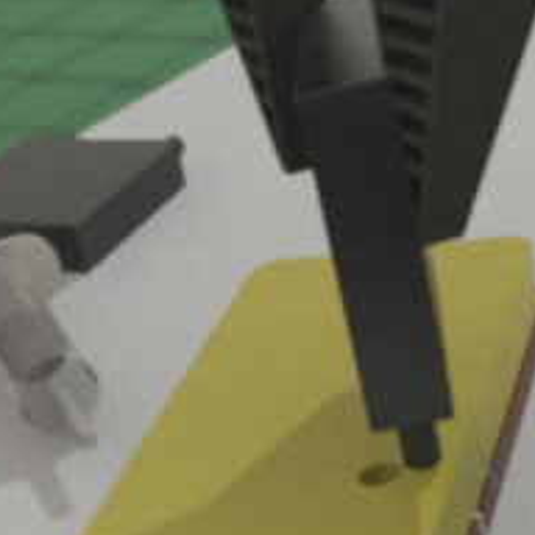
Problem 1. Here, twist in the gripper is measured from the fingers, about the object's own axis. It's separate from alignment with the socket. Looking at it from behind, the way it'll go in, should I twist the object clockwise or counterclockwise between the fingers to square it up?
counterclockwise
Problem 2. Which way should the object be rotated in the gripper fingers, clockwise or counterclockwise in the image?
Counterclockwise
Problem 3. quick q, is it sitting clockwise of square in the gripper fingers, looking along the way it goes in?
yes
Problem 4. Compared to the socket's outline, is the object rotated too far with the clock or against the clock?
against
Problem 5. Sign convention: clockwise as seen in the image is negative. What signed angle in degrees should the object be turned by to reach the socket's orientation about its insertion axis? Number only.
-15
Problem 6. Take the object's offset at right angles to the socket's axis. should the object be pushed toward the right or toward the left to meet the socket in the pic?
toward the left
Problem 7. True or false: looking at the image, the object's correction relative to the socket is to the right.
False
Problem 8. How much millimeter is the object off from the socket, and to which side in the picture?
3.4 mm to the right
